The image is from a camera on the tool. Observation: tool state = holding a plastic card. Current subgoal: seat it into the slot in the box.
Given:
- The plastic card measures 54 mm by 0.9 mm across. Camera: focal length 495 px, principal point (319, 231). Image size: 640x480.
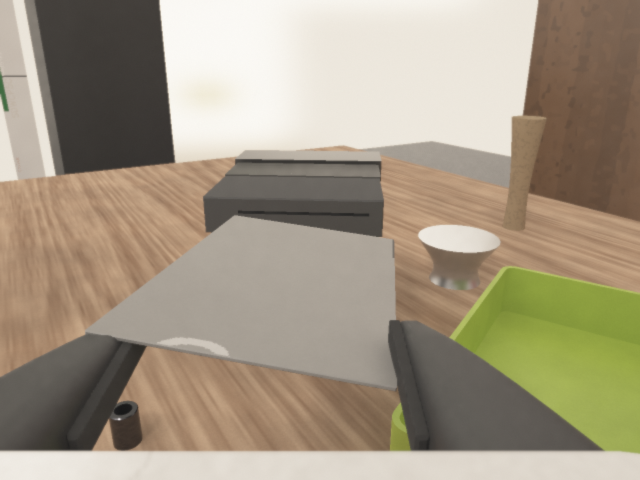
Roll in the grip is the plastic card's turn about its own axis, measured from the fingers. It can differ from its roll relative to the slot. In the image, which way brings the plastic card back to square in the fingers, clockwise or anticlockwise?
anticlockwise
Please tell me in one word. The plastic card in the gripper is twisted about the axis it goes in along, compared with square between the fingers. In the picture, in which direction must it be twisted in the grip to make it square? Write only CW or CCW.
CCW
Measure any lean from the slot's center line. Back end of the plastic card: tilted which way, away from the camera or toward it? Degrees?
Toward the camera, 3°
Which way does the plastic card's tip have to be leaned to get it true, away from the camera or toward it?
Toward
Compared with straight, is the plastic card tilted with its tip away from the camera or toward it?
It's tilted with its tip away from the camera.
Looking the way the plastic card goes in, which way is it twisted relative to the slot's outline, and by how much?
Clockwise, 6°
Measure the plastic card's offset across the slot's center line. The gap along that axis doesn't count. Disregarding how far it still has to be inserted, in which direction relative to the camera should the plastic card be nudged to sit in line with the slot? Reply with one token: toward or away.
away
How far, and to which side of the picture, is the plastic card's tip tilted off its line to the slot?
5° to the right
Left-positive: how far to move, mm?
4.9 mm
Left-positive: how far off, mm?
-4.9 mm
